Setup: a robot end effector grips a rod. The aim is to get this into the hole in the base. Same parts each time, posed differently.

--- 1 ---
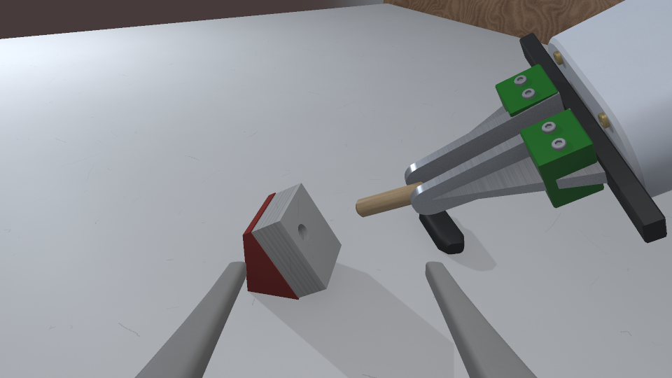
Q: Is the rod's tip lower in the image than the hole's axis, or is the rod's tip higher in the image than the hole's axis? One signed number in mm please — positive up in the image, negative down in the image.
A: 1
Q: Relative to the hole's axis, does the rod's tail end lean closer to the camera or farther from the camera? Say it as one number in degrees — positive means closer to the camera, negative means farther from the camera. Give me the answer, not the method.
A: 5
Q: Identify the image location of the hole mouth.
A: (303, 232)
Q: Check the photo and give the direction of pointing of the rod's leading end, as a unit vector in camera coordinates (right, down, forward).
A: [-0.84, 0.26, 0.48]

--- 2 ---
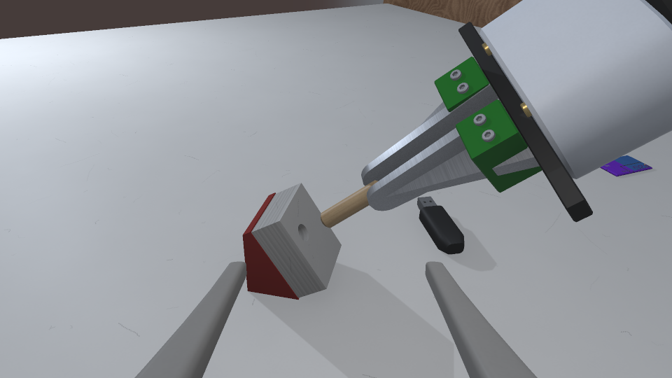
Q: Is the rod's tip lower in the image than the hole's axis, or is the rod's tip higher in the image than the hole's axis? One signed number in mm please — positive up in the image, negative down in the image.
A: 1
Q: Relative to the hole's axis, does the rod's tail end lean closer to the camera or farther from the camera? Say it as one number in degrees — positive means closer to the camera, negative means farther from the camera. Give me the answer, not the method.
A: -2
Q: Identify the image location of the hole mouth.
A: (303, 232)
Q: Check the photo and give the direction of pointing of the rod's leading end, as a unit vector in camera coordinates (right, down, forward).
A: [-0.79, 0.49, 0.37]

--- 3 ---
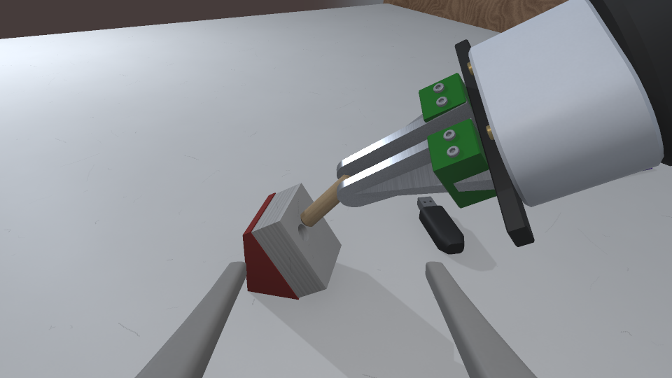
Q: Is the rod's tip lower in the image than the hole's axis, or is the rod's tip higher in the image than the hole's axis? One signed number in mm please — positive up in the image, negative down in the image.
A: 4
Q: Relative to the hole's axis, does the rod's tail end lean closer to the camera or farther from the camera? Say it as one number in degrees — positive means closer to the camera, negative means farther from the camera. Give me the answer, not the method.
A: 4
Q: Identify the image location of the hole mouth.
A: (303, 232)
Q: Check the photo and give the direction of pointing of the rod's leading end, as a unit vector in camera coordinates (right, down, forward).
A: [-0.67, 0.61, 0.43]

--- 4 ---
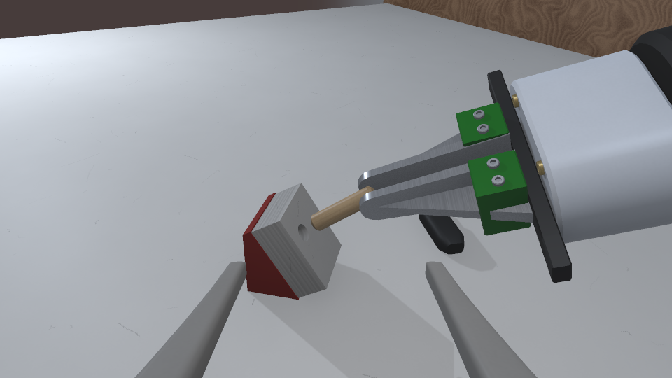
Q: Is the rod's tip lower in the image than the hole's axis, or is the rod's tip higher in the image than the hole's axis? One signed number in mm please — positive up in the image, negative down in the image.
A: 2
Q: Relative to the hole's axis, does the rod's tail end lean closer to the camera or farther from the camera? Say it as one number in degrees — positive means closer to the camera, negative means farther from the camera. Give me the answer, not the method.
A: -5
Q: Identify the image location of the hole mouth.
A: (303, 232)
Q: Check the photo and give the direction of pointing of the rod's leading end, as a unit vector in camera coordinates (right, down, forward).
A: [-0.84, 0.45, 0.31]

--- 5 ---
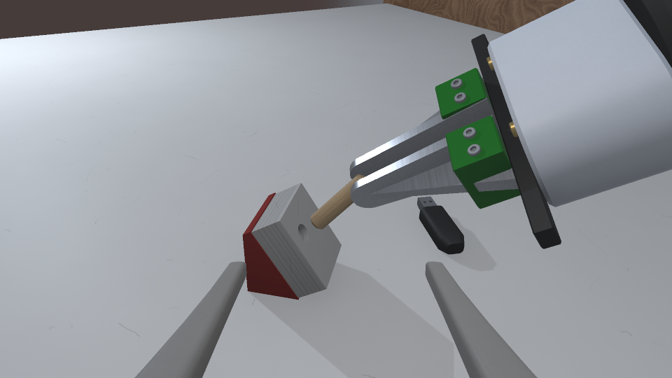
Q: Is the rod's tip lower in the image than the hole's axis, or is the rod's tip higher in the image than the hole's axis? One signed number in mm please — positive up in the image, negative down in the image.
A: 2
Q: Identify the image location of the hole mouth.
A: (303, 232)
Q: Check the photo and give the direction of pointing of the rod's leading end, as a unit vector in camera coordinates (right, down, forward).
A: [-0.70, 0.62, 0.36]

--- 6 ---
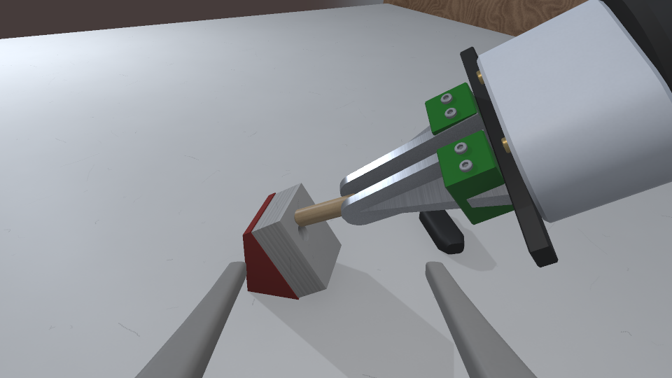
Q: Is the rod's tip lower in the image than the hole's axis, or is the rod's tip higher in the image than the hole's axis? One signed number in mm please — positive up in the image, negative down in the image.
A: 7
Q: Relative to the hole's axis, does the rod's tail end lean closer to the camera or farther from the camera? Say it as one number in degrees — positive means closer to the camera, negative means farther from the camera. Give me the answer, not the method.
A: 5
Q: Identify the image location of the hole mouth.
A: (303, 232)
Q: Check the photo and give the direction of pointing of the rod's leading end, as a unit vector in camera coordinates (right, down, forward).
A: [-0.84, 0.25, 0.49]

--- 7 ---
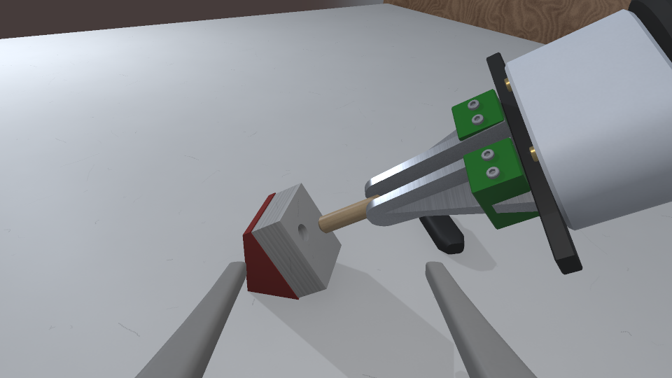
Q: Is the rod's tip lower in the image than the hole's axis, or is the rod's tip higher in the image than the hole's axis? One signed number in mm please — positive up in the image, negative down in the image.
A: 0
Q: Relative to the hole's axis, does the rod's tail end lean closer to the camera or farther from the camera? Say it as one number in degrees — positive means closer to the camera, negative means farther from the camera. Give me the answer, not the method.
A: 0
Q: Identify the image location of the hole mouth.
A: (303, 232)
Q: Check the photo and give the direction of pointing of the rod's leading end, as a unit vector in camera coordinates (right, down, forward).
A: [-0.84, 0.35, 0.41]

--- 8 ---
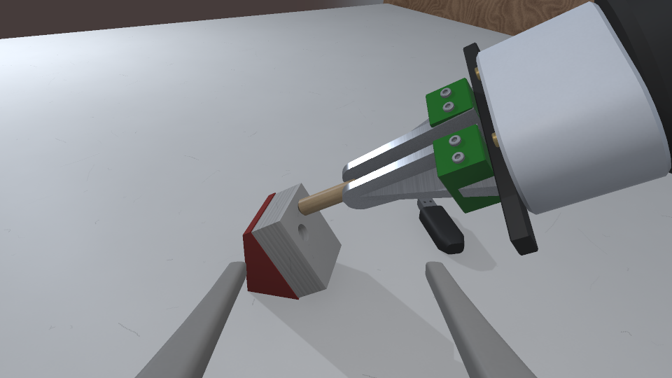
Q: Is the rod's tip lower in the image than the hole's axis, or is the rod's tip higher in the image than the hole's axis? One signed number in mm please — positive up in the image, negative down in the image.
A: 10
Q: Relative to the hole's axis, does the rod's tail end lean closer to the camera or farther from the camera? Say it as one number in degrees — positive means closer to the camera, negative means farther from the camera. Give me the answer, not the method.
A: 1
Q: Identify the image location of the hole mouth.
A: (303, 232)
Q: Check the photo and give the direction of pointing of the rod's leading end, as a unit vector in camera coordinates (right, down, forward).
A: [-0.84, 0.33, 0.43]
